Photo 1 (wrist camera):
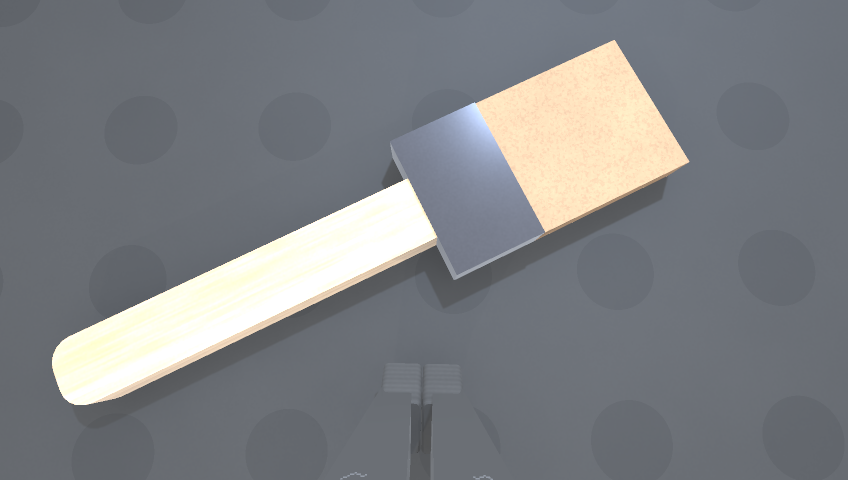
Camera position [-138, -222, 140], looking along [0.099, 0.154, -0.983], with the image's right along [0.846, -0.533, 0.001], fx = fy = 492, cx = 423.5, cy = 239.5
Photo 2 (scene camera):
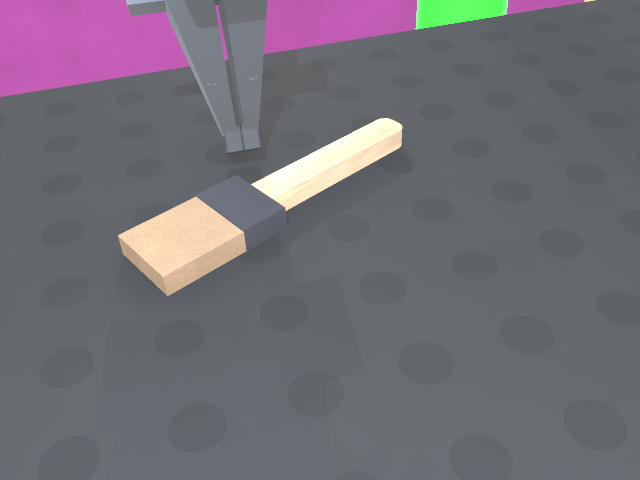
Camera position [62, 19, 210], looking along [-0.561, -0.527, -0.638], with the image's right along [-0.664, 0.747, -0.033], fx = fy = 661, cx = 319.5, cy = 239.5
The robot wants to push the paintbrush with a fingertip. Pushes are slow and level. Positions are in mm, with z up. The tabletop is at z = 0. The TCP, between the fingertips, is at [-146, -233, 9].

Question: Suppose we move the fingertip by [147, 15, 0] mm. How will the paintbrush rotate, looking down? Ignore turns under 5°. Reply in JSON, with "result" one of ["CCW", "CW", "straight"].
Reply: {"result": "straight"}

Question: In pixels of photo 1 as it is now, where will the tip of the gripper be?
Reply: [823, 63]

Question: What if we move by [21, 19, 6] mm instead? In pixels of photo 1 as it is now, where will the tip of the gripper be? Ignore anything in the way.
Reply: [452, 277]

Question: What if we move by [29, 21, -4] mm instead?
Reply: [468, 261]

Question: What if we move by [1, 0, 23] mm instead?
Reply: [423, 399]
